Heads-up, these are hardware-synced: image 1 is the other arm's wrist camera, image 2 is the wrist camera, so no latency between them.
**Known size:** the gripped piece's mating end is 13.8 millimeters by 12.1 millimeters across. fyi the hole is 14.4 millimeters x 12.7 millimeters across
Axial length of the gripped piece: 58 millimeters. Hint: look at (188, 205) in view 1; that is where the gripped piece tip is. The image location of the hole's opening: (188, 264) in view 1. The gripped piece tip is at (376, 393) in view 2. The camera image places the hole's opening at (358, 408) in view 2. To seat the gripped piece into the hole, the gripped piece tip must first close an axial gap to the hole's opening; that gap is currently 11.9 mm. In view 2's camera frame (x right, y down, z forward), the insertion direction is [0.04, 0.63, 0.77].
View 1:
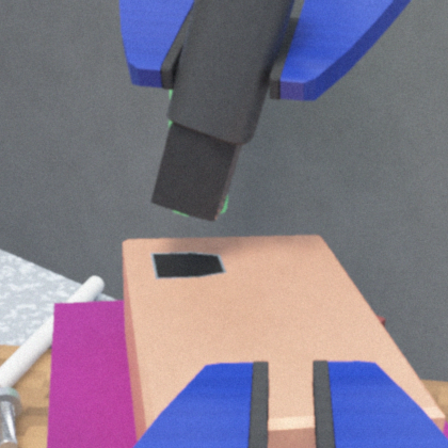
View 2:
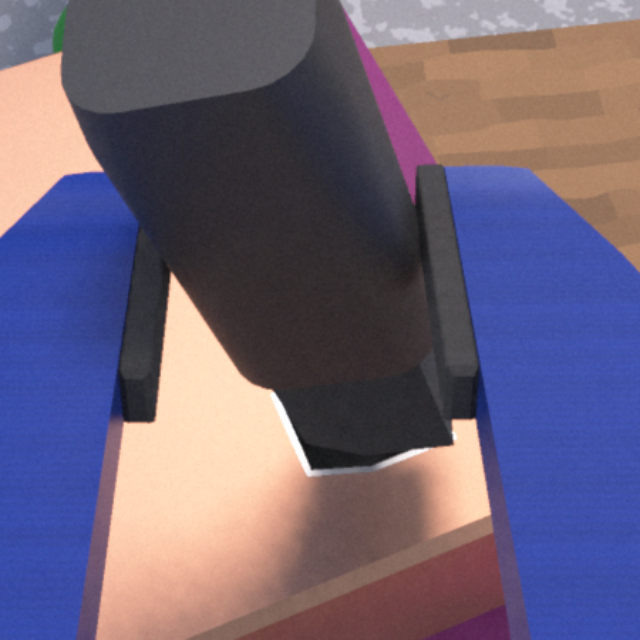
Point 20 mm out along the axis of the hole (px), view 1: (189, 176)
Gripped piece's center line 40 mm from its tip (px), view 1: (240, 19)
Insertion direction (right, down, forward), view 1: [-0.06, 0.88, 0.47]
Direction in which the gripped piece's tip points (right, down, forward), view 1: [-0.30, 0.85, 0.44]
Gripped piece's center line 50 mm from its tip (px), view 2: (223, 90)
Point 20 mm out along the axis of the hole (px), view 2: (362, 308)
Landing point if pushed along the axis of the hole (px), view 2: (373, 449)
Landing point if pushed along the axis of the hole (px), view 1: (187, 256)
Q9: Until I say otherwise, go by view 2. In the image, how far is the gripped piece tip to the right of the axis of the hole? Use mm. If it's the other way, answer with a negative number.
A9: 1.7
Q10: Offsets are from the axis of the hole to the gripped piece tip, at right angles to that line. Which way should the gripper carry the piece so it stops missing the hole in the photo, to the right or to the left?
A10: It should carry it to the left.
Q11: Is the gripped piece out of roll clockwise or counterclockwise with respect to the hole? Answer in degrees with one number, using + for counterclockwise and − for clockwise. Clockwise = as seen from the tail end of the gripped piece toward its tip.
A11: -22
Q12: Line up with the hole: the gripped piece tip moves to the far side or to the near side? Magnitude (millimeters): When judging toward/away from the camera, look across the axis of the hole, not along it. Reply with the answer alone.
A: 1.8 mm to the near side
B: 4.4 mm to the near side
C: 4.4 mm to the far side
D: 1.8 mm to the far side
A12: C
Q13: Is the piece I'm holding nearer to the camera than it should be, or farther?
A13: It's nearer than it should be.
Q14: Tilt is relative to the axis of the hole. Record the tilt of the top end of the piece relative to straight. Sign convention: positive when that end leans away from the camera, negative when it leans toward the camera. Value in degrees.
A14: -4°
